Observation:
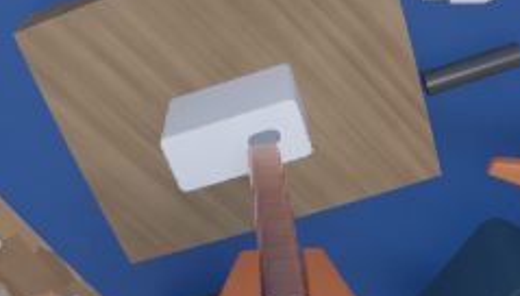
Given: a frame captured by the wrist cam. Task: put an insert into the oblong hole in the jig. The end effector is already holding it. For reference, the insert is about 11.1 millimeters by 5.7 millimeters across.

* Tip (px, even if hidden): (263, 151)
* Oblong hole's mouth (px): (264, 139)
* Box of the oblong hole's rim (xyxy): [247, 129, 280, 149]
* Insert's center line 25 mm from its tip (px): (269, 190)
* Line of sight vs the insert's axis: 29°
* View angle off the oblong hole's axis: 28°
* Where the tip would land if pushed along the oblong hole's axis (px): (262, 141)
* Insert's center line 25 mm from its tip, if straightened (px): (265, 191)
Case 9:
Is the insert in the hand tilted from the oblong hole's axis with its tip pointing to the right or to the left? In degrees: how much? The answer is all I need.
3° left
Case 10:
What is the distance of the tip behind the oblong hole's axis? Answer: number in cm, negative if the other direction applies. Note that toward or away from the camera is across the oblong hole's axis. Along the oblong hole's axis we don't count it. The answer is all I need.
0.07
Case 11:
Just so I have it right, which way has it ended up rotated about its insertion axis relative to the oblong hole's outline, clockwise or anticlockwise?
Clockwise
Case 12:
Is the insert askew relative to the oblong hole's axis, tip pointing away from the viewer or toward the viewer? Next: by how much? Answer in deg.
1° away
